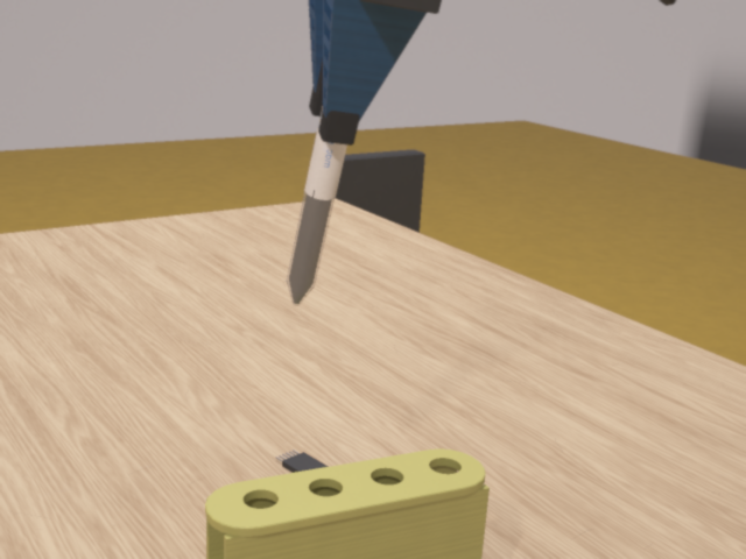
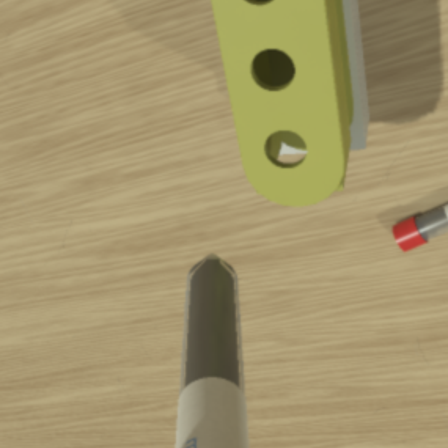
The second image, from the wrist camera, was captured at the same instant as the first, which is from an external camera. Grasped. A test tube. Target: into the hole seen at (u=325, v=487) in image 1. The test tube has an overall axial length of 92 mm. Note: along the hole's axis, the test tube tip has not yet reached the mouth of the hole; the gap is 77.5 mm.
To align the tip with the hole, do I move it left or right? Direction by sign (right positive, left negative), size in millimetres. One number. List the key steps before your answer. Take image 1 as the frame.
Tip at (295, 304), hole at (325, 487)
Gap along the axis ≈ 77.5 mm
Pushed straight in, it lands at (290, 490)
Its miss has a component of 35.2 px left
Scale that way ≈ 2.55 px/mm
Offset = 35.2 / 2.55 = 13.8 mm
=> 13.8
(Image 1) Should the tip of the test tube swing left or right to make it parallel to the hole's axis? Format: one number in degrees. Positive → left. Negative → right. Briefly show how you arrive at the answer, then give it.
Tip at (295, 304)
50 mm back along its center line: (322, 181)
If it were straight, that would be at (299, 168)
The difference has a component of 23.6 px right
At about 2.94 px/mm, that's 23.6 / 2.94 = 8.0 mm
Its rear end leans asin(8.0 / 50) = 9° that way, so its tip points left
=> -9
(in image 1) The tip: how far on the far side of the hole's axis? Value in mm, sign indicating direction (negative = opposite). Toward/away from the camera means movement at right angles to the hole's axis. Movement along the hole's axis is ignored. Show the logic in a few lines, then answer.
Image 1: tip at (295, 304), hole at (325, 487)
Image 2: tip at (212, 258), hole at (272, 70)
Let g be the gap along the axis, d the offset away from image 1's camera, and s the offset to the right in image 1
s ≈ -13.8 mm
In image 1 it looks 64.7 mm out along the axis: 0.86 g + 0.52 d + 0.01 s = 64.7
In image 2 it looks 5.5 mm across the axis (right is positive): -0.98 d - 0.2 s = 5.5
Solving: g = 77.1 mm, d = -2.8 mm
=> -2.8
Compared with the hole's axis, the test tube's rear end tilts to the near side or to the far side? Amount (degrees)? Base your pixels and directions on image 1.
12 deg to the near side
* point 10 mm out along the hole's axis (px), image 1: (326, 465)
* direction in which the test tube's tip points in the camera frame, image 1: [-0.22, 0.83, 0.51]
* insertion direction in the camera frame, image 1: [-0.05, 0.94, 0.33]
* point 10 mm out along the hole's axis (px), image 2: (266, 82)
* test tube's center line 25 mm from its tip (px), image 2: (212, 326)
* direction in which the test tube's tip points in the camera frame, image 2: [0.01, -0.36, 0.93]
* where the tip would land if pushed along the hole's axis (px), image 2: (272, 113)
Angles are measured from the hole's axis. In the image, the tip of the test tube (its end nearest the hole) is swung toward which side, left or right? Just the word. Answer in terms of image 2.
left
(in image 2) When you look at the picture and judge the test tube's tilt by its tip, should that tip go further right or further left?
The tip should go further right.
